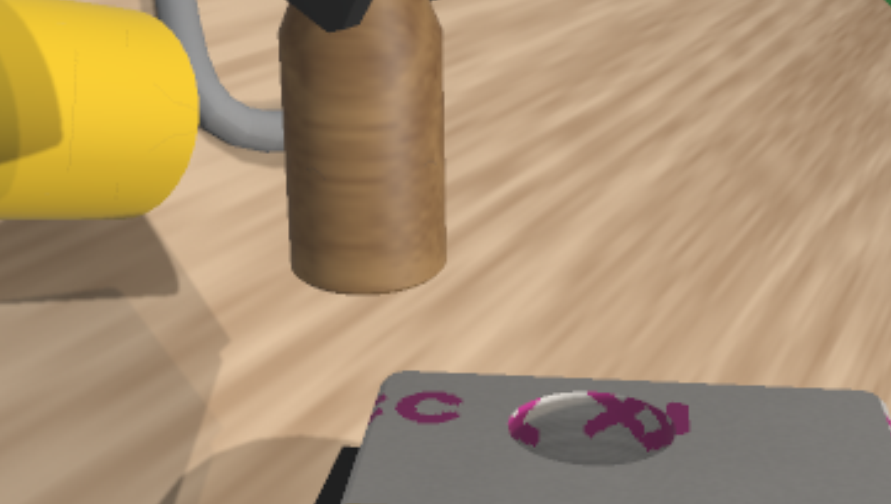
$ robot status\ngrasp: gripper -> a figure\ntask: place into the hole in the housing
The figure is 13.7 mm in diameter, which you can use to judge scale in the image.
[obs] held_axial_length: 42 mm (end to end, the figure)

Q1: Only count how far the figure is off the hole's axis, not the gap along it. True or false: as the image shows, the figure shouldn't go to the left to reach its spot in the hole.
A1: True

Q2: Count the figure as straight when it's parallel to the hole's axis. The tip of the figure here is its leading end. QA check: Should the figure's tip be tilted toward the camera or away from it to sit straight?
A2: The tip should be tilted 2.6° toward the camera.

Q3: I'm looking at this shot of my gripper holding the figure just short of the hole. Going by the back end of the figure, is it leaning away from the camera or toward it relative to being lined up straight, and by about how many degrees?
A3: Toward the camera, 2.6°

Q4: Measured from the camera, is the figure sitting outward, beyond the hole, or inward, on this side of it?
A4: Outward

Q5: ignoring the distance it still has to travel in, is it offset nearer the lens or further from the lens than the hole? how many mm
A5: further from the lens, 8.8 mm

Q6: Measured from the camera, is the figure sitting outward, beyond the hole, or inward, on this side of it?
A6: Outward
